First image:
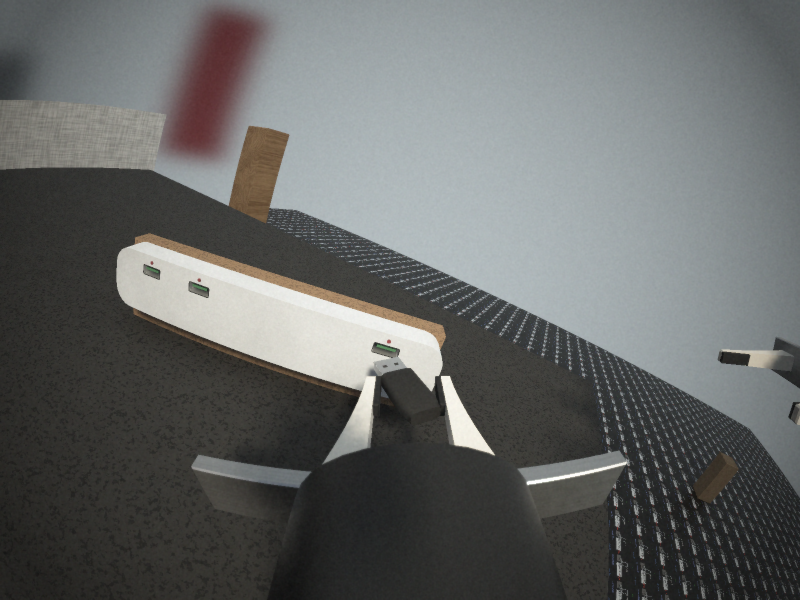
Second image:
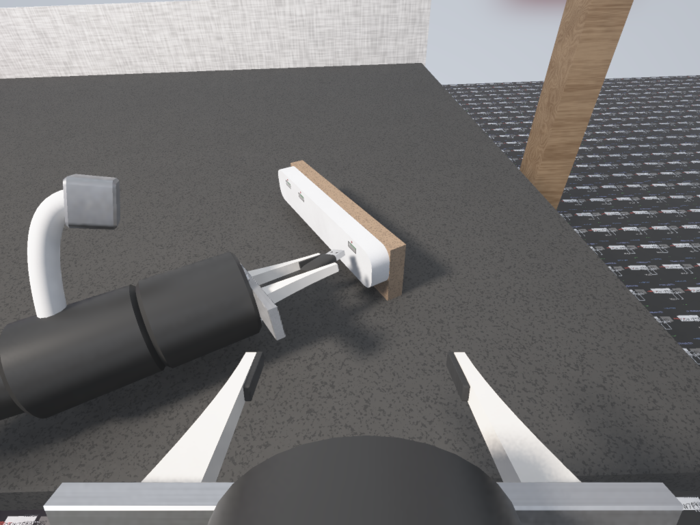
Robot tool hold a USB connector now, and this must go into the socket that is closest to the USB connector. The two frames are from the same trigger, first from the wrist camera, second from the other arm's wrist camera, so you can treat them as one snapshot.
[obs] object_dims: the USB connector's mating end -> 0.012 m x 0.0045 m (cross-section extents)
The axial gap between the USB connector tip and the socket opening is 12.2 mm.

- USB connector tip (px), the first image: (386, 363)
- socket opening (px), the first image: (385, 350)
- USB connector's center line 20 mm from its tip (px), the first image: (404, 387)
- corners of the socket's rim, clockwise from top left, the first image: (374, 342), (399, 349), (396, 358), (371, 351)
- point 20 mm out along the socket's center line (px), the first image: (383, 372)
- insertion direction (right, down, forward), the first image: [0.00, -0.33, 0.94]
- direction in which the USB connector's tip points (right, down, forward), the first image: [-0.39, -0.33, 0.86]
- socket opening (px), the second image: (352, 247)
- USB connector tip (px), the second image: (339, 252)
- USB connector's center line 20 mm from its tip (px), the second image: (323, 262)
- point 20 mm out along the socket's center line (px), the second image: (330, 255)
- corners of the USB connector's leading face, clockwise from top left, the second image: (333, 248), (344, 250), (345, 255), (334, 254)
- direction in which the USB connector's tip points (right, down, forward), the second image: [0.61, -0.43, 0.66]
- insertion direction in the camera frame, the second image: [0.87, -0.33, 0.37]
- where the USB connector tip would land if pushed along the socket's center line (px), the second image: (352, 247)
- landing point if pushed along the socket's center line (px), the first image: (387, 350)

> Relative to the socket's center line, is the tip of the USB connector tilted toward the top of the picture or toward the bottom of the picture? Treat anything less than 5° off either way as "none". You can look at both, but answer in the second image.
up

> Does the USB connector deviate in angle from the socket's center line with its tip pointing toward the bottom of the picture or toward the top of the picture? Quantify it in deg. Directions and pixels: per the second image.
10° up

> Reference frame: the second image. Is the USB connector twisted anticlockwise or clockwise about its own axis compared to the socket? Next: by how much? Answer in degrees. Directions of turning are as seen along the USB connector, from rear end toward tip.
18° anticlockwise

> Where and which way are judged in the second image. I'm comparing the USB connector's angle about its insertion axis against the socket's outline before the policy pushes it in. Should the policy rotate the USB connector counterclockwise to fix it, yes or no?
No.

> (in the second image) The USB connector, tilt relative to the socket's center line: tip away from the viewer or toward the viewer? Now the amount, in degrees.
21° away

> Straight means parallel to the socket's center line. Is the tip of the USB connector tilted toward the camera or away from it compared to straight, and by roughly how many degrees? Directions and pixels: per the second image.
Away from the camera, 21°

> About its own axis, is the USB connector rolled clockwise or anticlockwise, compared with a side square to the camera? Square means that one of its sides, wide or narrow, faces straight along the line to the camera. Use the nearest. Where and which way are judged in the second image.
clockwise
